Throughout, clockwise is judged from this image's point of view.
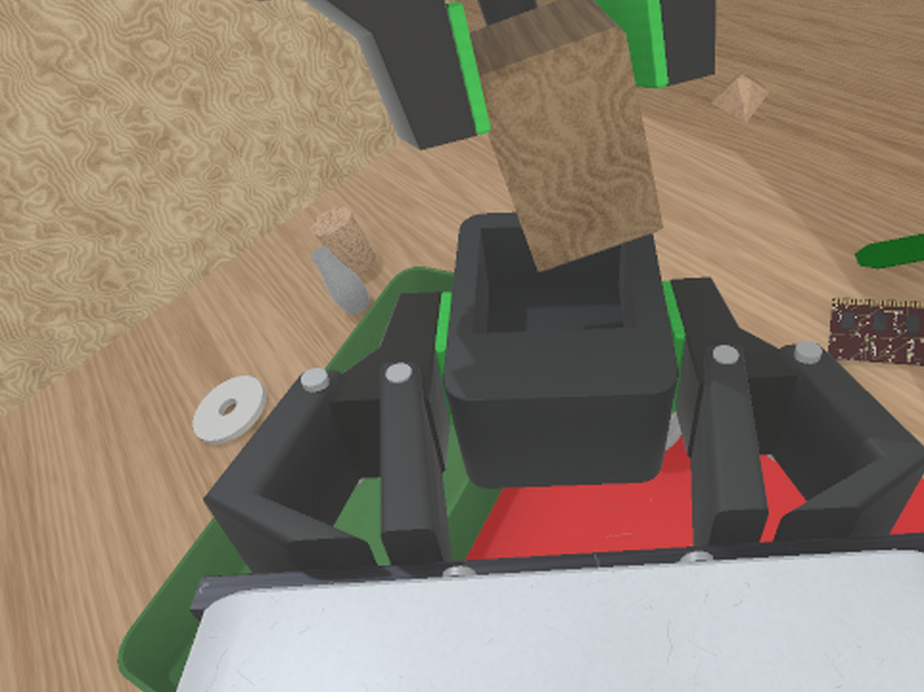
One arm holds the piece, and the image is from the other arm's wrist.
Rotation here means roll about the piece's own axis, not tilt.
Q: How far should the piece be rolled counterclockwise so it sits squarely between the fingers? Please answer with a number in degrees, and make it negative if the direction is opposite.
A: 12
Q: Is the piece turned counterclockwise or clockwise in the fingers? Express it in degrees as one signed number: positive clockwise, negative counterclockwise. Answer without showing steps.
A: 12
